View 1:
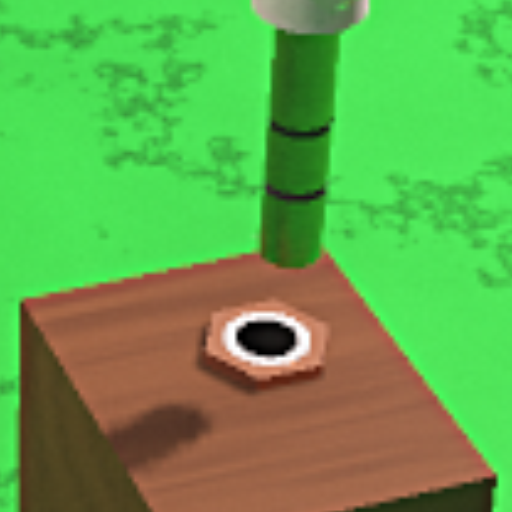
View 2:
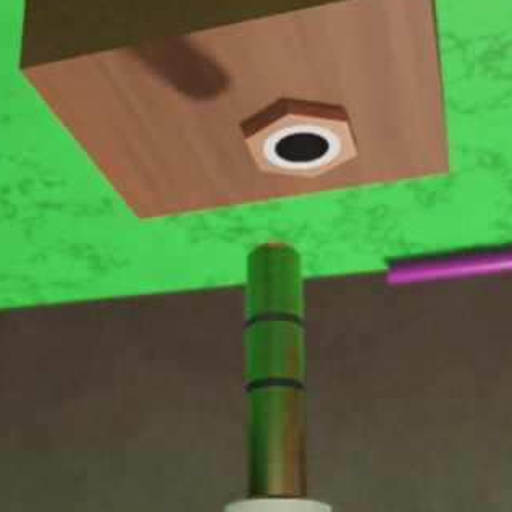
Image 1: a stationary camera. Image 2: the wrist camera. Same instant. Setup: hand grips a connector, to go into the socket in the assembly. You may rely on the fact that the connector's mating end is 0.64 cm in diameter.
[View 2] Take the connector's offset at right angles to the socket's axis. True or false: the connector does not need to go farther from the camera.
True
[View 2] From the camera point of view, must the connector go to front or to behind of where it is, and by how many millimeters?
To front, 0.8 mm
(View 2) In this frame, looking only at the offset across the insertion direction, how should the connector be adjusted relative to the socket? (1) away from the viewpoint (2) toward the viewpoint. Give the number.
2
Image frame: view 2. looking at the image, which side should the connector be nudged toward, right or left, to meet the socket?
right
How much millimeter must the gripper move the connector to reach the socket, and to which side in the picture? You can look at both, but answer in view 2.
3.6 mm to the right
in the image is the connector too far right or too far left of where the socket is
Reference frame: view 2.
too far left
